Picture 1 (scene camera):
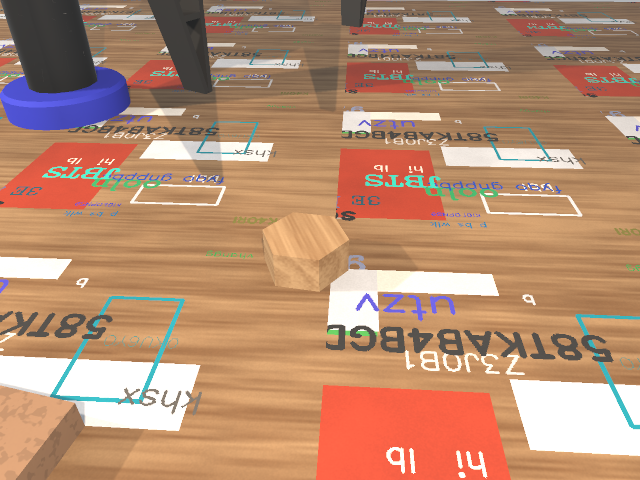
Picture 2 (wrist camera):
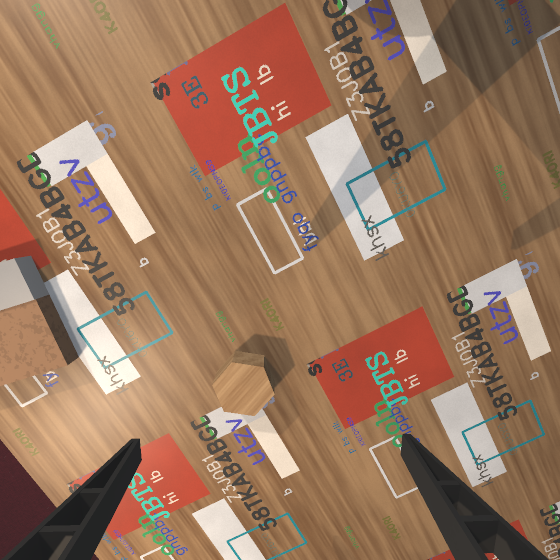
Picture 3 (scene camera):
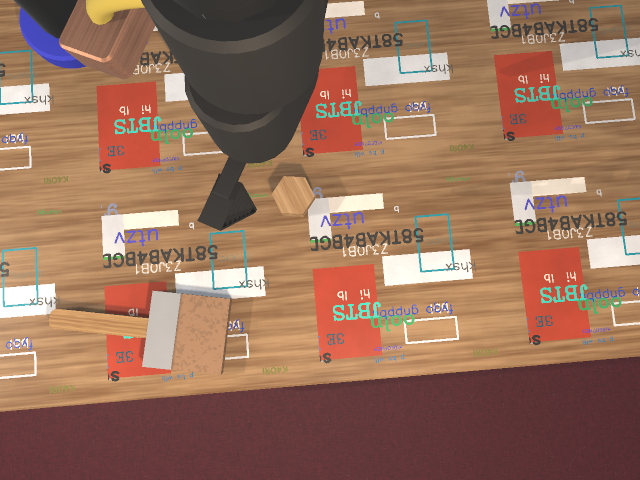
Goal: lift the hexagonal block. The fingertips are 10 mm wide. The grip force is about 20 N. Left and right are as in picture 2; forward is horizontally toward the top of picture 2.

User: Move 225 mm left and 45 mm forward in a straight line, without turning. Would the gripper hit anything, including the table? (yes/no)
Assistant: no
